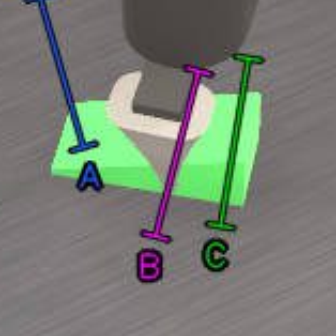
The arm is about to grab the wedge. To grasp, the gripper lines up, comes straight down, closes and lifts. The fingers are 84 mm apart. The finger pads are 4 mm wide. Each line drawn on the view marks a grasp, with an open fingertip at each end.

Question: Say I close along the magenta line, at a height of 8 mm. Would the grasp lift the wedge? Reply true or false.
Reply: true
